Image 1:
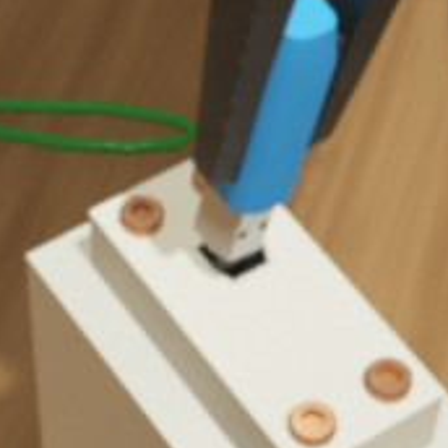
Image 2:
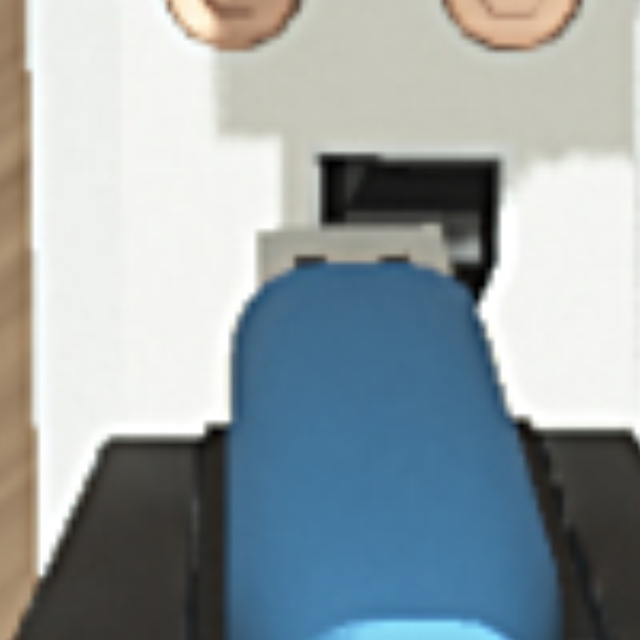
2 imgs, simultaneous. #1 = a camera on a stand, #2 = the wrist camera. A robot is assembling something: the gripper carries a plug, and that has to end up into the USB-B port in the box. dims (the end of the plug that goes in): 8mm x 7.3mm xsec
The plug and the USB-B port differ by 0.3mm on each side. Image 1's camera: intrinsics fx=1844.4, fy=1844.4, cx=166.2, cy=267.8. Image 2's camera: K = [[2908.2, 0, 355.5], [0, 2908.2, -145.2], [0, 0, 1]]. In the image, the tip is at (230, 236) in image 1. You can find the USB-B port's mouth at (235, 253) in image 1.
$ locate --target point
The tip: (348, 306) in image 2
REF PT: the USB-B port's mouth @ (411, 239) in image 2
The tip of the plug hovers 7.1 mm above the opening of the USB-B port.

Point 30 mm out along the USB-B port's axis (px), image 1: (244, 115)
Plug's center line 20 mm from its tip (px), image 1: (258, 143)
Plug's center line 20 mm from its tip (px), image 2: (368, 464)
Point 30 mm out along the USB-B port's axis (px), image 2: (348, 412)
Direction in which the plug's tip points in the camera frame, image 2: [-0.04, -0.14, 0.99]
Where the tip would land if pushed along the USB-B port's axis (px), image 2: (363, 270)
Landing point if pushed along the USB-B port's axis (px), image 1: (228, 267)
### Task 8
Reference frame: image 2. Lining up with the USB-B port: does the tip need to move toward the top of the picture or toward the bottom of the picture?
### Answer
Up
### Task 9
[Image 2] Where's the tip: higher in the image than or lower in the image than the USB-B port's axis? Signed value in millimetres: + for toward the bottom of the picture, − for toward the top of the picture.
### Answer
1.5
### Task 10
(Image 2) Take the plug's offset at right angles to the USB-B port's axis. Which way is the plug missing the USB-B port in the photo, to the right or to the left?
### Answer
It's missing it to the left.
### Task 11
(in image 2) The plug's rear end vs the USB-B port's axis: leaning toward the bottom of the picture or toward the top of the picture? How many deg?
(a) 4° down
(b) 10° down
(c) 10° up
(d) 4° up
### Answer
a
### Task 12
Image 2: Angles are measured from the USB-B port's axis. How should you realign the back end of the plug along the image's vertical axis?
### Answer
Tilt it up
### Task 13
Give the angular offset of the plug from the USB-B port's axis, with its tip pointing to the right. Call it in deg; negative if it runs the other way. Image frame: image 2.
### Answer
-8
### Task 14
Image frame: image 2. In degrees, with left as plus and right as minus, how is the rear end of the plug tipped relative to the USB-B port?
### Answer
-8°
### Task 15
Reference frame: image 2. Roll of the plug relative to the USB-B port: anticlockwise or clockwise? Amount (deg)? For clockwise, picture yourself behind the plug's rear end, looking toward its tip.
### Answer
0°
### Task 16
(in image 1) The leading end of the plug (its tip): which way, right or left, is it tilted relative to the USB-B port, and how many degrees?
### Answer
Left, 8°
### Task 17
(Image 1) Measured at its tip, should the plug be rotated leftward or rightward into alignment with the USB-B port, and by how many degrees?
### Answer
Rightward, 8°
